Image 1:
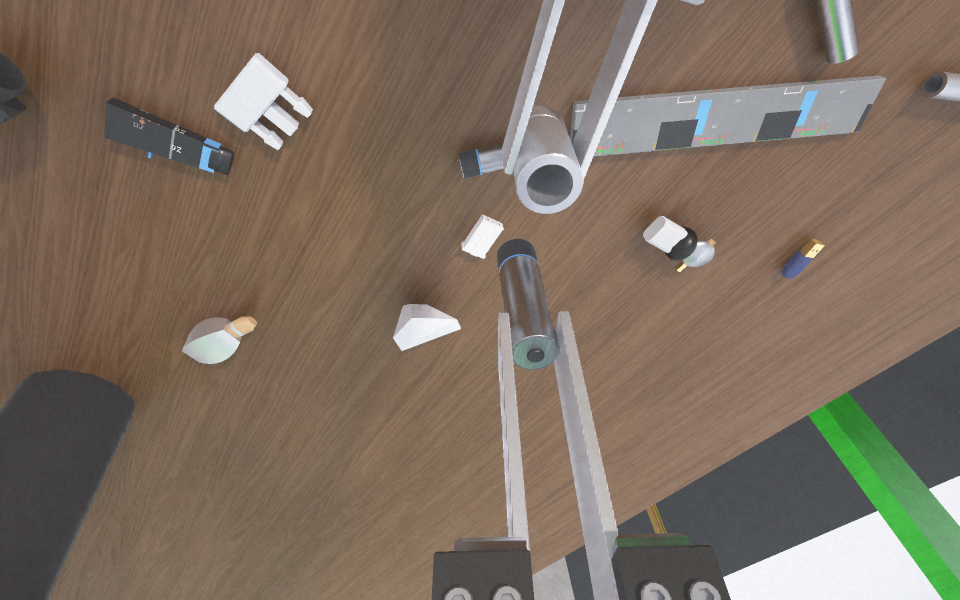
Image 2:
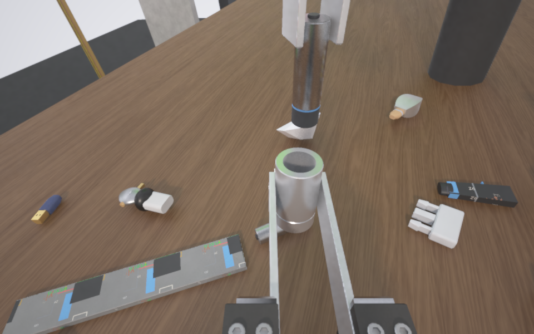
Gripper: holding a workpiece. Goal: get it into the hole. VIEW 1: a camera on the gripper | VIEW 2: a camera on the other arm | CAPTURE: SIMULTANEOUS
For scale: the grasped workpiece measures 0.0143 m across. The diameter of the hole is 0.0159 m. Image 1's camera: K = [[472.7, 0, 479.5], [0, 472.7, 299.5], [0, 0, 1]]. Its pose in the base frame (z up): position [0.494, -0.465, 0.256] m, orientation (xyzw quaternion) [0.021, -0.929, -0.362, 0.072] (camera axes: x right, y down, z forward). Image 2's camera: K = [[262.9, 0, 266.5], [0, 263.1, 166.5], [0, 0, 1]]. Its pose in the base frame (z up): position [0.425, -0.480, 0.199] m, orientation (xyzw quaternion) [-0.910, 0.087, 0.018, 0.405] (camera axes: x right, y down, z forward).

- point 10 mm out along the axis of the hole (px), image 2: (301, 144)
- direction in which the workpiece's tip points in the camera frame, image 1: [-0.05, -0.64, 0.77]
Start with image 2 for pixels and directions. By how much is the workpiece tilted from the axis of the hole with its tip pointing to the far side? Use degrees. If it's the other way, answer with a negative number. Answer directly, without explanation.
+3
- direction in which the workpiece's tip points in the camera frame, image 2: [0.03, 0.71, 0.70]
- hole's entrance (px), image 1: (549, 185)
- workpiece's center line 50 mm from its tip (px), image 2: (313, 17)
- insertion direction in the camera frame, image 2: [0.01, 0.75, 0.66]
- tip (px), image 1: (515, 254)
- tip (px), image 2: (304, 120)
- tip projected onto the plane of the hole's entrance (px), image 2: (303, 131)
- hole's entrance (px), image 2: (299, 161)
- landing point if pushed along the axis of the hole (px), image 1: (514, 244)
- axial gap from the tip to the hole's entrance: 6.4 mm
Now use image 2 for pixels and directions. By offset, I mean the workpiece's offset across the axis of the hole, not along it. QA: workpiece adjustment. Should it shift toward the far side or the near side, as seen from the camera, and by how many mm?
Near side, 26.8 mm
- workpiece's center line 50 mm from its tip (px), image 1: (535, 353)
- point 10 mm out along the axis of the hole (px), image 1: (553, 201)
